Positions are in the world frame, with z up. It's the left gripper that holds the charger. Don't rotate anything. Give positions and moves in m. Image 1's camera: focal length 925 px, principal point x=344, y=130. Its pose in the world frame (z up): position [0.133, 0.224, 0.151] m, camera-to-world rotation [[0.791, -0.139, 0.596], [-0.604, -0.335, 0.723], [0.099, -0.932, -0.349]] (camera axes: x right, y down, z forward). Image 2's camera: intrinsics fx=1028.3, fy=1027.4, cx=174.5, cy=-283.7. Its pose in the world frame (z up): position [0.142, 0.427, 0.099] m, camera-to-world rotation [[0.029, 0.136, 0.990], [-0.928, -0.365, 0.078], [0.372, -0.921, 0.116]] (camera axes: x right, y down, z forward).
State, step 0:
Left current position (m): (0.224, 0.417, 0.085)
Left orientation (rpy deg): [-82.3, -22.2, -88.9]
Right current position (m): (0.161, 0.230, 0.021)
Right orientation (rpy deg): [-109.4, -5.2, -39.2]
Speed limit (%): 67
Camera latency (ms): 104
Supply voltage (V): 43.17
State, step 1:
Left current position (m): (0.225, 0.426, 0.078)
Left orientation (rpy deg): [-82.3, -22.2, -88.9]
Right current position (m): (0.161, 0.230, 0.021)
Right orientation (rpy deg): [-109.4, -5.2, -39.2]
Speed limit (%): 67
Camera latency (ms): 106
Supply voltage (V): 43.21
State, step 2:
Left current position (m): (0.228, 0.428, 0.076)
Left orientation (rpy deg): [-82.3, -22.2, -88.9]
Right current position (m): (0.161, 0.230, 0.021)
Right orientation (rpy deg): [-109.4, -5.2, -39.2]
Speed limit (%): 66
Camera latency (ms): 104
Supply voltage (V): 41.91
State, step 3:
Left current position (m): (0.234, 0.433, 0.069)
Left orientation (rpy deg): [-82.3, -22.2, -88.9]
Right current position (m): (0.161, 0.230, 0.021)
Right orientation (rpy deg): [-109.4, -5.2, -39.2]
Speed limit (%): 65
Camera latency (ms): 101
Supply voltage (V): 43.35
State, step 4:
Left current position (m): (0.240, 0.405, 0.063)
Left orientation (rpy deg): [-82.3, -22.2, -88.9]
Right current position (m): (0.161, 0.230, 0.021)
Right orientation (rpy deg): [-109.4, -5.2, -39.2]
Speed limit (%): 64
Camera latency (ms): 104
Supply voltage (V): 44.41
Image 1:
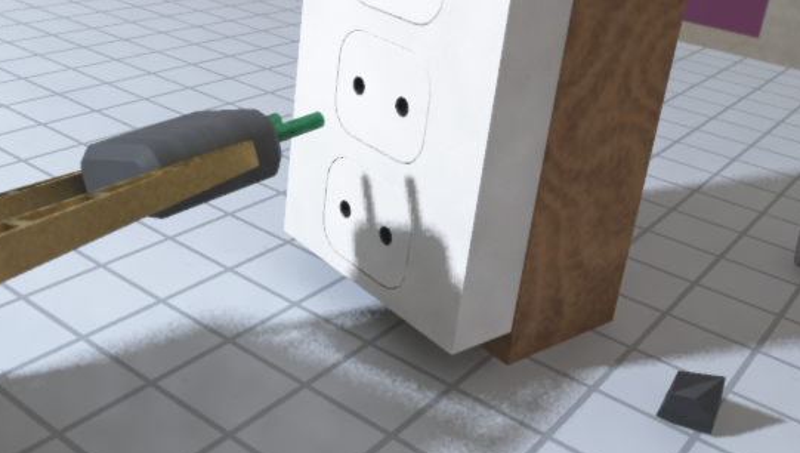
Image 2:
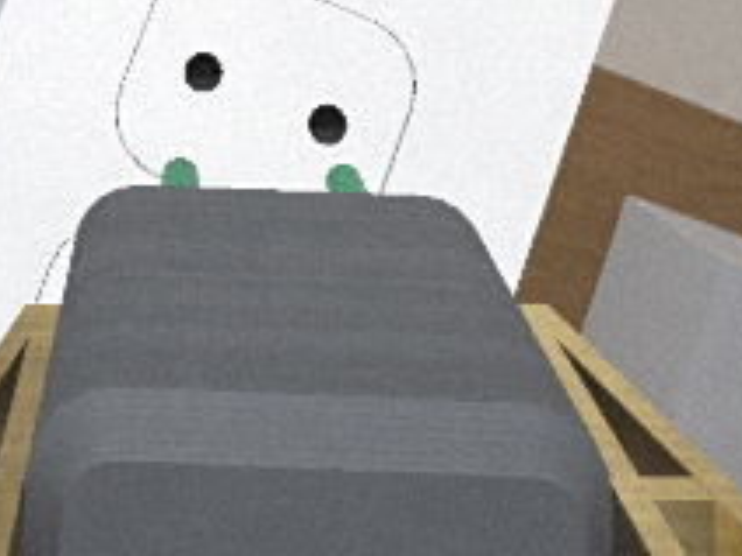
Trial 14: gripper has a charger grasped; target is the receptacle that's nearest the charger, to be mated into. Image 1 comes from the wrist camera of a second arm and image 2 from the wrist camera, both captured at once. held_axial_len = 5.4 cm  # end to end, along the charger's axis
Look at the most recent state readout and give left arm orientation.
[-82.3, -22.2, -88.9]
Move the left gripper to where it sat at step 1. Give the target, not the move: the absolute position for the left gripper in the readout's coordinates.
(0.225, 0.426, 0.078)
